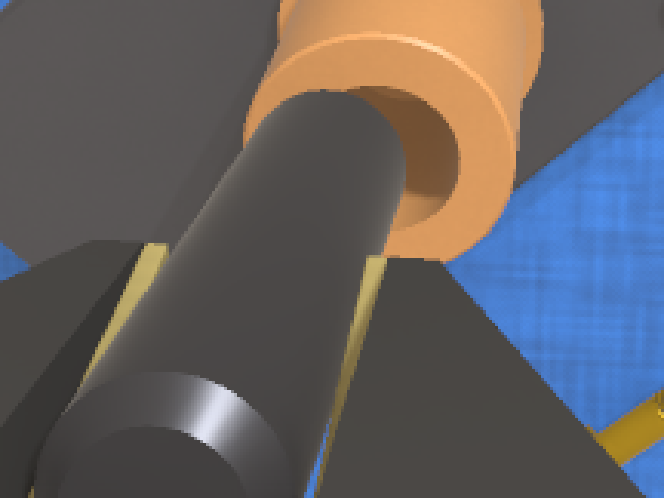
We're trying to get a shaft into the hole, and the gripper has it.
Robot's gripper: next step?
Tilt the shaft's tail end 3° right and 11° away from the camera, pivoting on its tip. Shift the shaft 4 mm right. Then slide it straight in.
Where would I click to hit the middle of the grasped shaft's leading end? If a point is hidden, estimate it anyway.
(330, 160)
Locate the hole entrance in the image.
(378, 159)
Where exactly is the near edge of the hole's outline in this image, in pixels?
(398, 89)
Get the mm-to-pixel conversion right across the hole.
10.4
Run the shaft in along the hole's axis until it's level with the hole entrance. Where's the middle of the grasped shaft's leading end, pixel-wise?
(335, 144)
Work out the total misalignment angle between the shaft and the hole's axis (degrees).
12°
